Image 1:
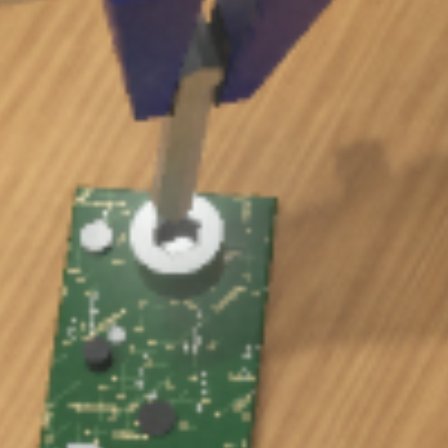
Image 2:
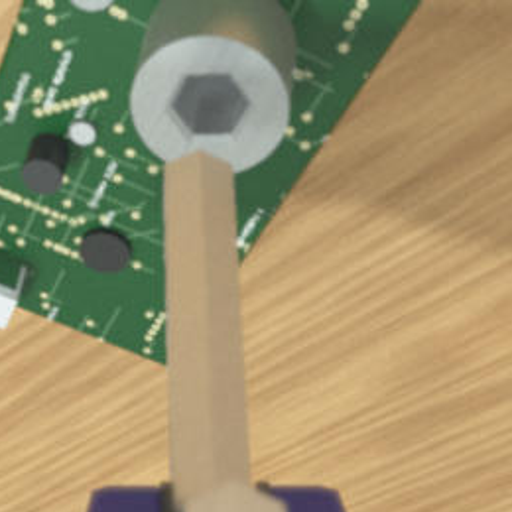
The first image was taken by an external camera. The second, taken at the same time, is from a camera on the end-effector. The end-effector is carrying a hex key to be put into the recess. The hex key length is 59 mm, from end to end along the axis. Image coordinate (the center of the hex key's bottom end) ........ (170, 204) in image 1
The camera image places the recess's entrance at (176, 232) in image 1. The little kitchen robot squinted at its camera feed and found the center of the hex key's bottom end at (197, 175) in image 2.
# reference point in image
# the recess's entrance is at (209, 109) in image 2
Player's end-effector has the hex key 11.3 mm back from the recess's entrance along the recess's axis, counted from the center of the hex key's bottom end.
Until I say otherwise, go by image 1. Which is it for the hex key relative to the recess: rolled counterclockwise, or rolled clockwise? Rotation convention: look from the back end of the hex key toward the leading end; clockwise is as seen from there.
Counterclockwise
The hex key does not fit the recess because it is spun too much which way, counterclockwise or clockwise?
counterclockwise
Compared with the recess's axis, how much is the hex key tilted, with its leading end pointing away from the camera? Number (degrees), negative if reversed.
3.3
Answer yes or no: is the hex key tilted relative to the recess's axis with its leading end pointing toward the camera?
No
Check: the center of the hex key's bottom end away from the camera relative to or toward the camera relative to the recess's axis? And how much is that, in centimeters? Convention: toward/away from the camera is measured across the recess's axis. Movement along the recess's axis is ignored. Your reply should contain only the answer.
0.00 cm
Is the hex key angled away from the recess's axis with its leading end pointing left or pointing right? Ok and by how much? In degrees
9.3° left
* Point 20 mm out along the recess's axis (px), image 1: (166, 182)
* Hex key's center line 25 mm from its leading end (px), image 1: (181, 142)
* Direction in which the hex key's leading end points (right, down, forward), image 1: [-0.09, 0.43, 0.90]
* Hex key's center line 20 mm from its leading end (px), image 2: (203, 321)
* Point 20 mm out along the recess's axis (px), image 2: (187, 231)
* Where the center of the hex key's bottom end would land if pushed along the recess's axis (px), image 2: (209, 109)
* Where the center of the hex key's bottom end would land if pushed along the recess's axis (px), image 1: (176, 232)
